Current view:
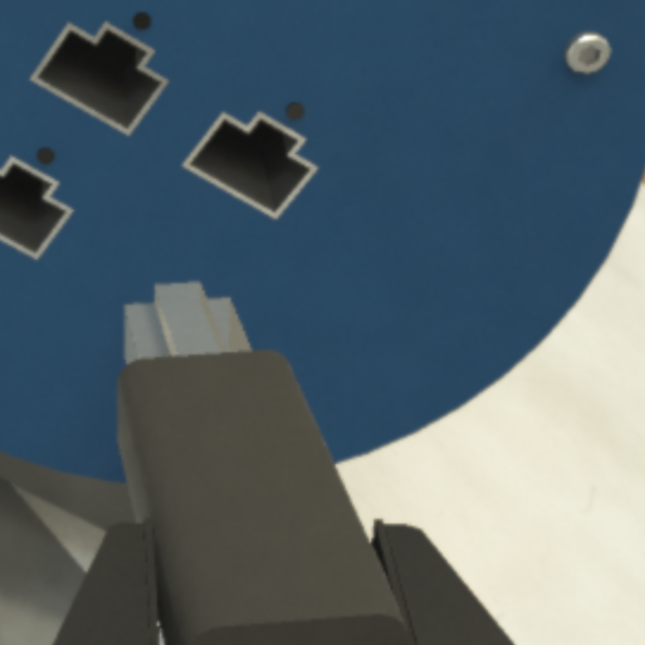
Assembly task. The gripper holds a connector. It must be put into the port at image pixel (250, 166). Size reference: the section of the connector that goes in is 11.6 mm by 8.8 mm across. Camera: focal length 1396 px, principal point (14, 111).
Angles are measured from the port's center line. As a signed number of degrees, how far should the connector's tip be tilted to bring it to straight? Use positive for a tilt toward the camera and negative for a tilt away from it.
+3.7°
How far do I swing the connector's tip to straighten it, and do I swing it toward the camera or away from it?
3.7°, toward the camera
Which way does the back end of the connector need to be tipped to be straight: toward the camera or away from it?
The back end needs to be tipped away from the camera.
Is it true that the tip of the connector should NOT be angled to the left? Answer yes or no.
yes
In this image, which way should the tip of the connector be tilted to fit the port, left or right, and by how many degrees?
Right, 7.2 degrees
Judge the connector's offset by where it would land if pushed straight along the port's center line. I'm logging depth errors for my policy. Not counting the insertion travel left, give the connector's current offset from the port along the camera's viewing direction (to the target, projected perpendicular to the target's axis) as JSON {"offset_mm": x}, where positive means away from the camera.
{"offset_mm": 11.8}
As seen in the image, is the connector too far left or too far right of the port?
Too far left
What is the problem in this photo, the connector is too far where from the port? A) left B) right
A
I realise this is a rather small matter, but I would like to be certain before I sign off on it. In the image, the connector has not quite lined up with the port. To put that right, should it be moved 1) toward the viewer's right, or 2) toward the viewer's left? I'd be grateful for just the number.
1
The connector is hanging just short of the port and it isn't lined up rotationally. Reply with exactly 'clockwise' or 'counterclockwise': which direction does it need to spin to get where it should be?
clockwise
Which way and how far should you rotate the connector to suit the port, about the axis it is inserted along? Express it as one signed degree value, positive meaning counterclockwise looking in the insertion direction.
-33.4°
